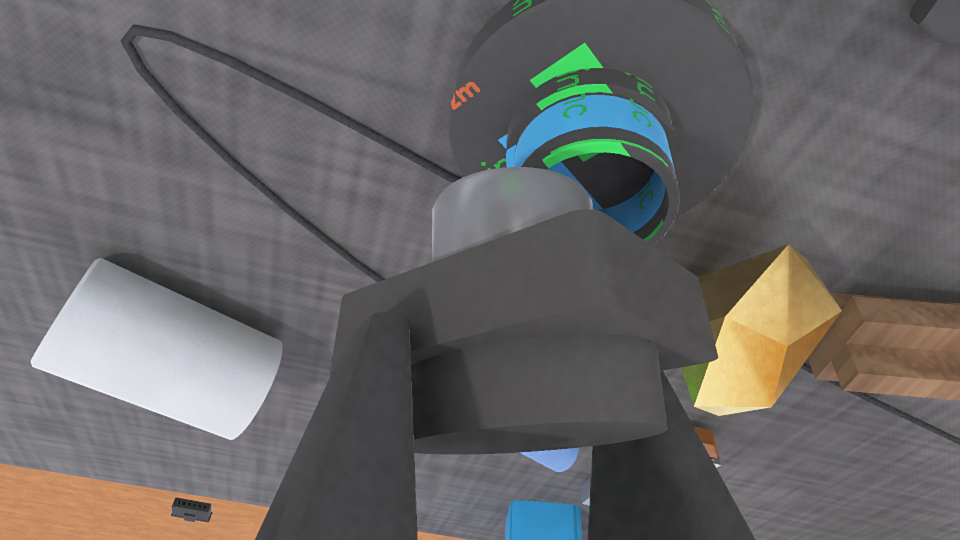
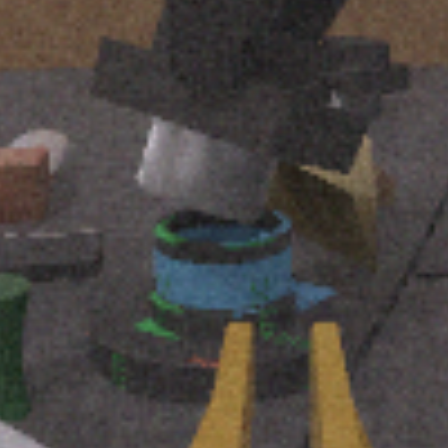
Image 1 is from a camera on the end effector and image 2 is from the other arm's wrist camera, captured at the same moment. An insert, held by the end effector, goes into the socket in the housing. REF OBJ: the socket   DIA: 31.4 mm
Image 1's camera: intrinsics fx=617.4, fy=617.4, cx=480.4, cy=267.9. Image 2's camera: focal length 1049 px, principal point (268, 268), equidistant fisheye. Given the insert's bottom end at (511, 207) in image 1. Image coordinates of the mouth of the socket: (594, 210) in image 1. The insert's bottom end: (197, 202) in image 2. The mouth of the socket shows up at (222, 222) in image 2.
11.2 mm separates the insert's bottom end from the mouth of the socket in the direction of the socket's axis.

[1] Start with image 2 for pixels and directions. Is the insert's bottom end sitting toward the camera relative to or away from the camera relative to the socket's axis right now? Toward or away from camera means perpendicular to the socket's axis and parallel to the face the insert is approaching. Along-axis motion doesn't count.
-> Toward
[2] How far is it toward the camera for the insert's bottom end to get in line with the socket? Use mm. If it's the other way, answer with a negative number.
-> -20
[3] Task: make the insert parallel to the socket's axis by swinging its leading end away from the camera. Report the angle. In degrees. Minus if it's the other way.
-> 9
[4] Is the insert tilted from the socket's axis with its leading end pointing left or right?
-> Left
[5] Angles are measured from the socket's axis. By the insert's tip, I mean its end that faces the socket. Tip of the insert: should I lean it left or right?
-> Right.
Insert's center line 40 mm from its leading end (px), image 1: (520, 414)
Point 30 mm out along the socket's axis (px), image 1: (605, 319)
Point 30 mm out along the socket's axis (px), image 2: (219, 110)
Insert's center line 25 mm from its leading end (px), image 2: (228, 103)
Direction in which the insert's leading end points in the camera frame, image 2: [-0.30, 0.94, 0.16]
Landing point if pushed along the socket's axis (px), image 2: (198, 246)
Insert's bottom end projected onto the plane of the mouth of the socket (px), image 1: (513, 171)
